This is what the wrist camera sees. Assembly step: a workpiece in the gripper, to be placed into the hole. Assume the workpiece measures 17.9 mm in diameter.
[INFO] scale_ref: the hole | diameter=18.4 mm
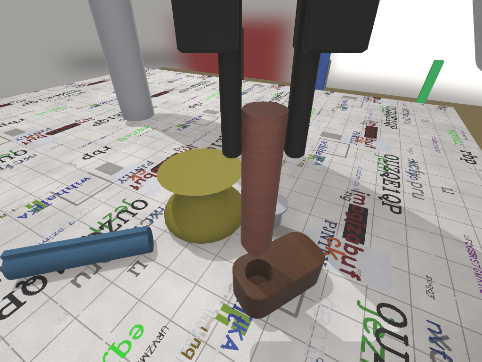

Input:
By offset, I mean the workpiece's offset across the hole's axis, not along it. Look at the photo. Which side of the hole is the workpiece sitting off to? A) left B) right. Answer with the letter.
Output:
A
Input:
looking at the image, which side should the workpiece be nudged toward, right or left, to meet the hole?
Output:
right
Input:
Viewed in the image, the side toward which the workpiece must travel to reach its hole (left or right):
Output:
Right
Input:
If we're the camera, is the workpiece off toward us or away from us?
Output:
away from us
